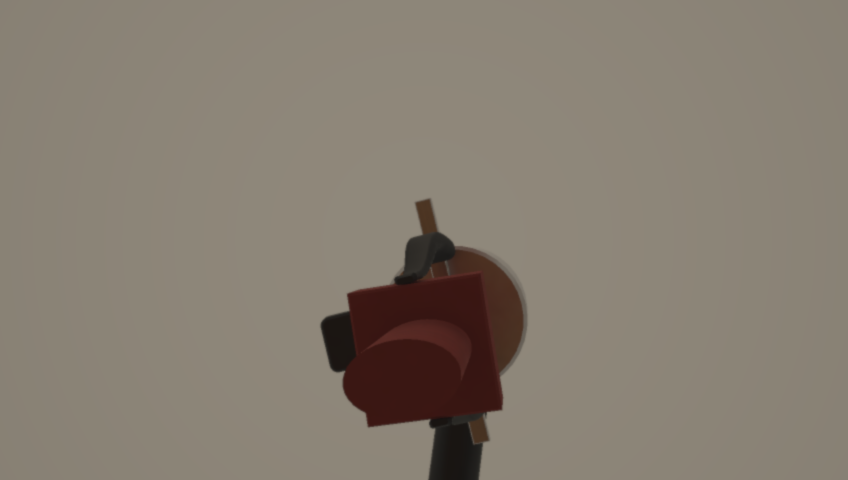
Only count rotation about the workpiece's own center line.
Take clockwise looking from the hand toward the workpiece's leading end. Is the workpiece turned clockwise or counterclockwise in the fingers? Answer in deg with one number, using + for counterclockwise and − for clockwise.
5
